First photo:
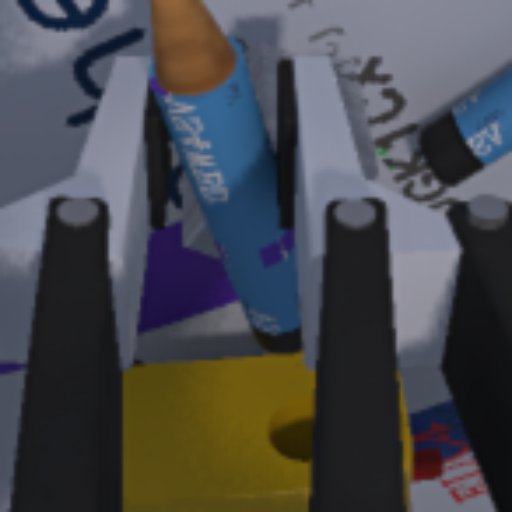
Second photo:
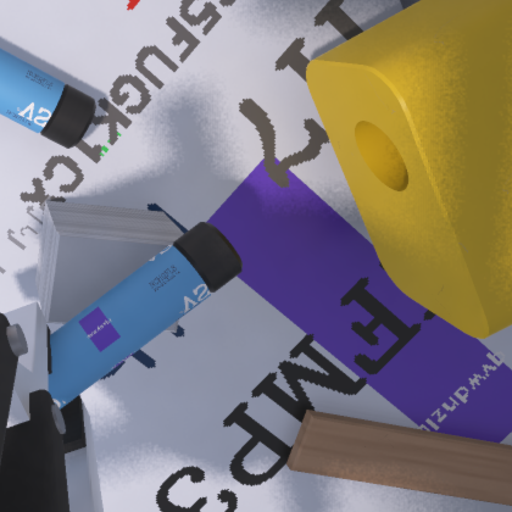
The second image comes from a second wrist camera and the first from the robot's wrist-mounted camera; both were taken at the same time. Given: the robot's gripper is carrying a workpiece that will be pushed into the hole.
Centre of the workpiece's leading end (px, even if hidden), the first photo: (289, 326)
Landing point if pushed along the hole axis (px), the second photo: (381, 159)
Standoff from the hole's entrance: 36.2 mm
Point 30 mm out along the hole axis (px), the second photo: (249, 226)
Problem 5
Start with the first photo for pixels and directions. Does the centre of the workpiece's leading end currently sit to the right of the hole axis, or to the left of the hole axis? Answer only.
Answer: Left
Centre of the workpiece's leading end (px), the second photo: (224, 244)
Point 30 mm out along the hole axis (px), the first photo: (297, 346)
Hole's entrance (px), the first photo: (307, 428)
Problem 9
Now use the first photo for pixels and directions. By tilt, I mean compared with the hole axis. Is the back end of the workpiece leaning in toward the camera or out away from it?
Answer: toward
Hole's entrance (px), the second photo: (380, 156)
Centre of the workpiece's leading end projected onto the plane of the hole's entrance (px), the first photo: (302, 428)
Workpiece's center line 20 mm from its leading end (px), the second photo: (147, 301)
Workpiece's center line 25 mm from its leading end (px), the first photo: (261, 250)
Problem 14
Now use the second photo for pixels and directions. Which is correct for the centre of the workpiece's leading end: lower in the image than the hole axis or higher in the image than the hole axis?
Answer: Lower
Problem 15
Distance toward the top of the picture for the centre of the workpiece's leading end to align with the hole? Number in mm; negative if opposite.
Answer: 0.7
